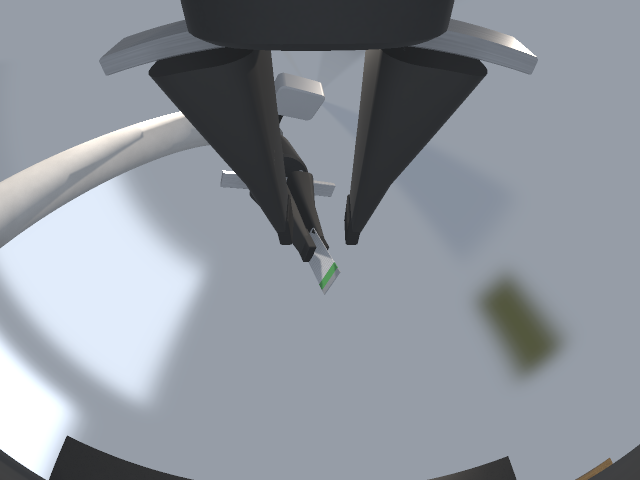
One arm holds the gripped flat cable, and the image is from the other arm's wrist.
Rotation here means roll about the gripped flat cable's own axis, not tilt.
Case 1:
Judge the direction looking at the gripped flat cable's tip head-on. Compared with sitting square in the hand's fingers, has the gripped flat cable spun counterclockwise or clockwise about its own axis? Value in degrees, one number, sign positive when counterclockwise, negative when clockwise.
-15
